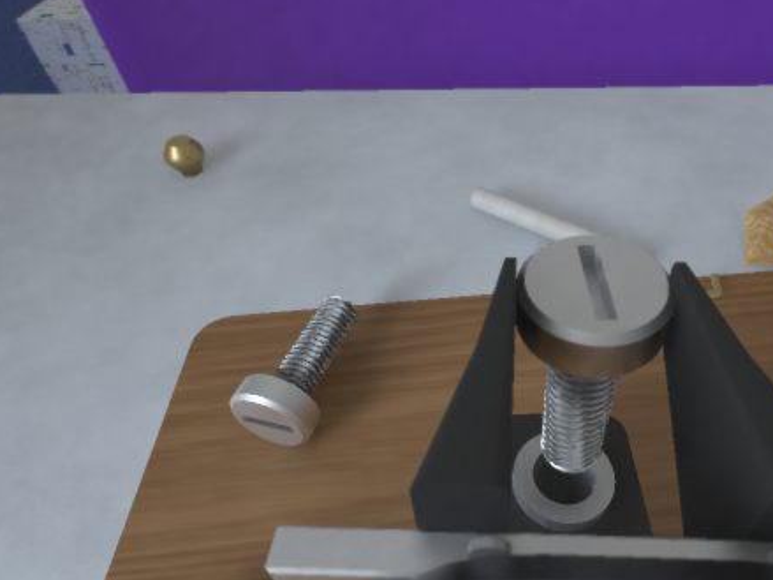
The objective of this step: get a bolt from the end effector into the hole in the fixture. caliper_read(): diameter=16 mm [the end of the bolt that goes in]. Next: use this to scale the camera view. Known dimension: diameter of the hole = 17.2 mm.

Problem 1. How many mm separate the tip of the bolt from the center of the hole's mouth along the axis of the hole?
11.1 mm

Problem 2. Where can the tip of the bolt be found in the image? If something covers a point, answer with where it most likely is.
(571, 447)

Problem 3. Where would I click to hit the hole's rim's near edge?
(555, 502)

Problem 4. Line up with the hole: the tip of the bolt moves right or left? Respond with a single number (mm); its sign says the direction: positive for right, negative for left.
0.5

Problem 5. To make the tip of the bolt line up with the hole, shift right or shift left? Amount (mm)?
0.5 mm right

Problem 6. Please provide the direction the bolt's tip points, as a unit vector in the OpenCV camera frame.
[-0.01, 0.70, 0.71]

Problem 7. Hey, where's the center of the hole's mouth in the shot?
(564, 474)

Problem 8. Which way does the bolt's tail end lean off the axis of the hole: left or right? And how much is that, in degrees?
4.8° left

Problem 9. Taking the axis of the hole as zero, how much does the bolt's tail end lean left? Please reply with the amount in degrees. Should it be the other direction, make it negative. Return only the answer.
4.8

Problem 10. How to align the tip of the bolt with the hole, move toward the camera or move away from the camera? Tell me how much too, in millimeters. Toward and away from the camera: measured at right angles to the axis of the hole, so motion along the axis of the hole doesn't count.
1.5 mm toward

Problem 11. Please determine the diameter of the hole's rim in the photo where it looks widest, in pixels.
65

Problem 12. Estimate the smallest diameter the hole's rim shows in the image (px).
56
